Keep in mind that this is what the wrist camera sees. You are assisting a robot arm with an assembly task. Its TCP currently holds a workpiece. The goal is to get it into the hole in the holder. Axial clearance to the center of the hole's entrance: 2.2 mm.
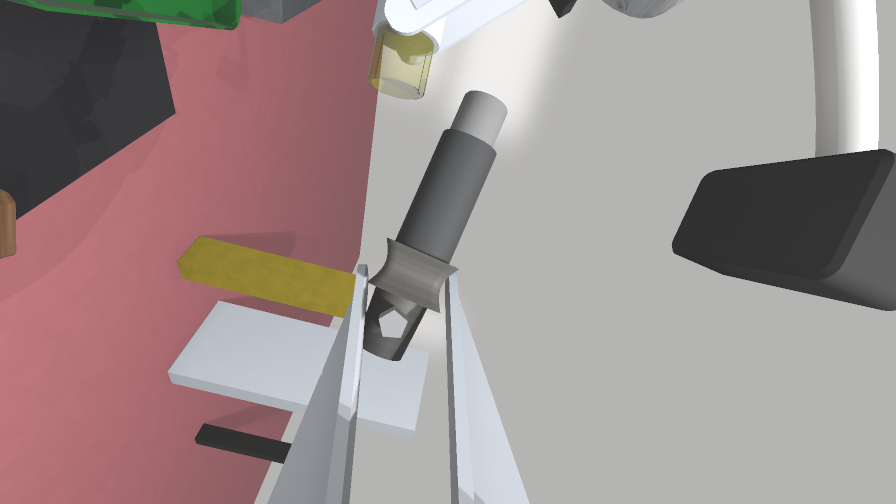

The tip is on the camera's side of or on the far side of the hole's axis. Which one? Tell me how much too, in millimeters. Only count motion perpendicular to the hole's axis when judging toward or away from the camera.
13.0 mm to the camera's side
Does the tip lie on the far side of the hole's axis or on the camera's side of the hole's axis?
Camera's side
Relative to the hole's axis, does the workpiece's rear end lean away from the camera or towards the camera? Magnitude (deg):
3° towards
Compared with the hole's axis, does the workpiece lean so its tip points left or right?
Right
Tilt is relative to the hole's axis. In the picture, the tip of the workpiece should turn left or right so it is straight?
left
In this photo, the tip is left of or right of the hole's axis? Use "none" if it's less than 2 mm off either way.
Right
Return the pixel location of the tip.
[486, 103]
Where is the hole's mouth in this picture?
[395, 88]
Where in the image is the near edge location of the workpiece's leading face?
[491, 94]
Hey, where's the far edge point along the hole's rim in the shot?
[396, 96]
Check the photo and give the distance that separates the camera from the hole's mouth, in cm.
13.6 cm
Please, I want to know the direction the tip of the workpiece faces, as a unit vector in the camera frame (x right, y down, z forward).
[0.40, -0.92, 0.04]
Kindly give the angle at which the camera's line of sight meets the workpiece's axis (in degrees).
68
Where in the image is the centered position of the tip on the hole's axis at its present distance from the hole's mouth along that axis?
[394, 96]
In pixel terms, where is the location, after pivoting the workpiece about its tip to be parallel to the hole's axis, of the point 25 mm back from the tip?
[466, 193]
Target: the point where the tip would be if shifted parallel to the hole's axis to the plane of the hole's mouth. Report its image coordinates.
[488, 95]
